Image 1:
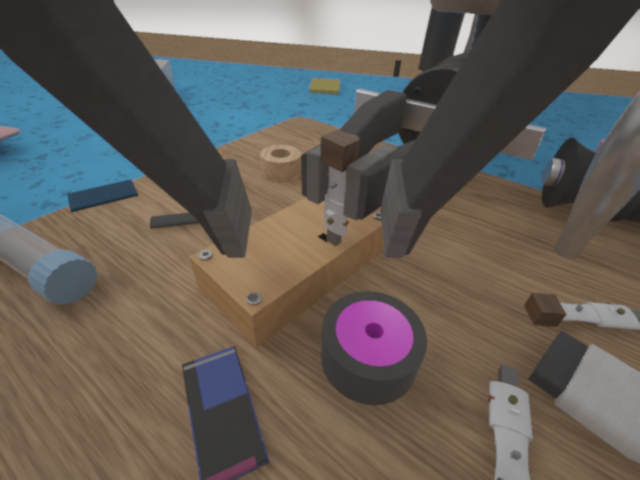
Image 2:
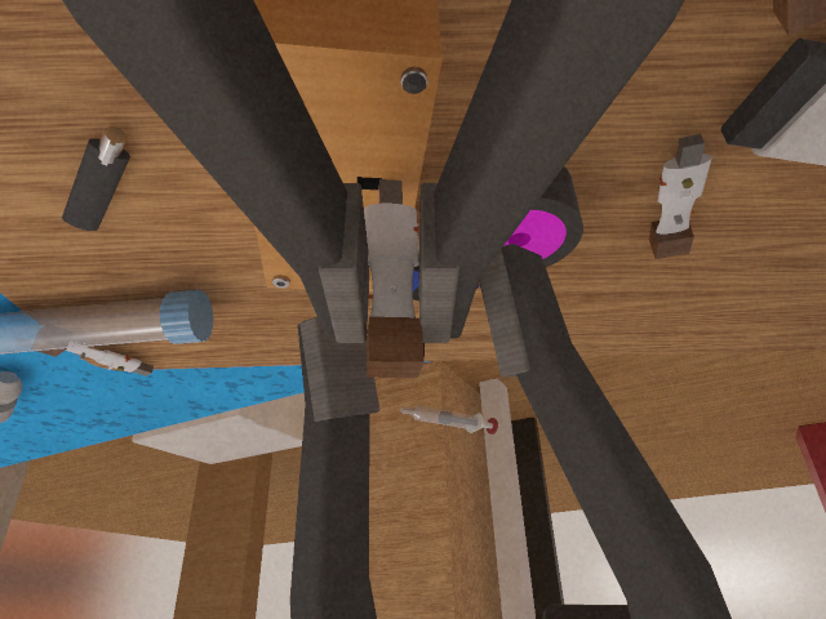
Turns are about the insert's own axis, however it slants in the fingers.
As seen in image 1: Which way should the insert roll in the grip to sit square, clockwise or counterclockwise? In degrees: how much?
7° counterclockwise
